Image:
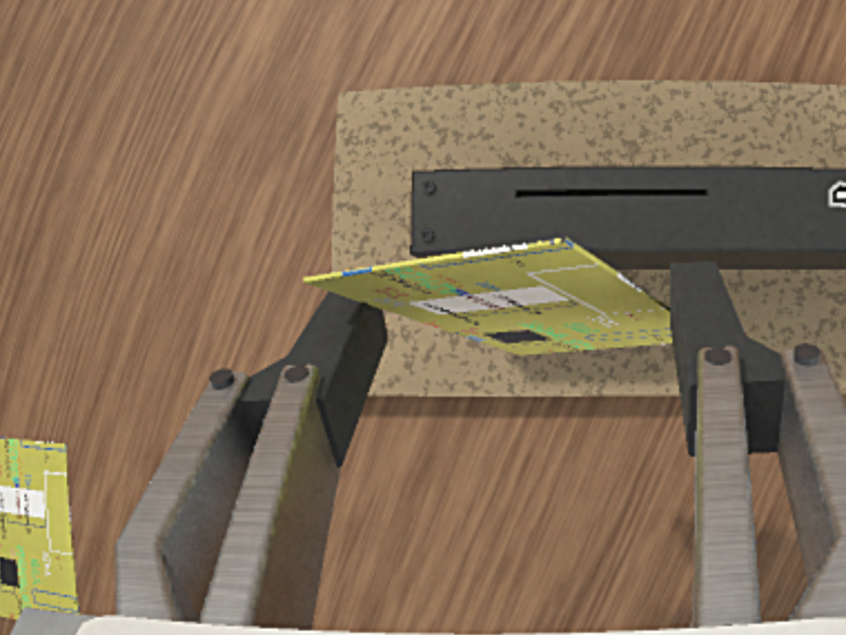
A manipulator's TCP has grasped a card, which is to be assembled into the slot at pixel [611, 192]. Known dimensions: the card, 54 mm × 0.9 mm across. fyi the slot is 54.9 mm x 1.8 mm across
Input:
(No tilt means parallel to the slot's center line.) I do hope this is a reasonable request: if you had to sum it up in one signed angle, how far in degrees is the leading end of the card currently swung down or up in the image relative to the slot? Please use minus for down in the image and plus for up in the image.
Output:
-9°
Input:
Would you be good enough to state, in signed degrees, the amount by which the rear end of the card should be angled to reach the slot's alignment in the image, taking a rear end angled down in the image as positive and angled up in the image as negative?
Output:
+9°
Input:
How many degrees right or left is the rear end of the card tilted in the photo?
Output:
21° left.
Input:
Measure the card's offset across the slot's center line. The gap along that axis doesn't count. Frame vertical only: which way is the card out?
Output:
Toward the bottom
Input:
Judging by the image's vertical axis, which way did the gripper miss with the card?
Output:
Down
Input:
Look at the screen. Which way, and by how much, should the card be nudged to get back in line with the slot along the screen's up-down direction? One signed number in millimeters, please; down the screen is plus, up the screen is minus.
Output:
-43.9 mm
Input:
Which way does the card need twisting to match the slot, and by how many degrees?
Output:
Clockwise, 2°
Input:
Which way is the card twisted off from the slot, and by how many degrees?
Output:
Counterclockwise, 2°
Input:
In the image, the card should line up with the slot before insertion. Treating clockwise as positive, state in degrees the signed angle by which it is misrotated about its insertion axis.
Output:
-2°
